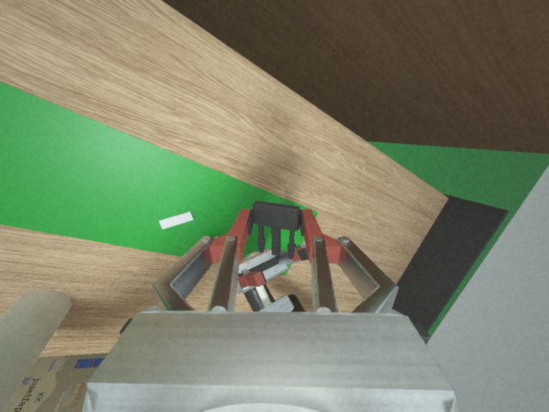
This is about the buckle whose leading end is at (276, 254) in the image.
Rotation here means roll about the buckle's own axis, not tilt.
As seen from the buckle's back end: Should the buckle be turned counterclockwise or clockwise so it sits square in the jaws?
counterclockwise
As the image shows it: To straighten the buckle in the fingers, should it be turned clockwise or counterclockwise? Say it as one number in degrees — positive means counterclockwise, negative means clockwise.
18
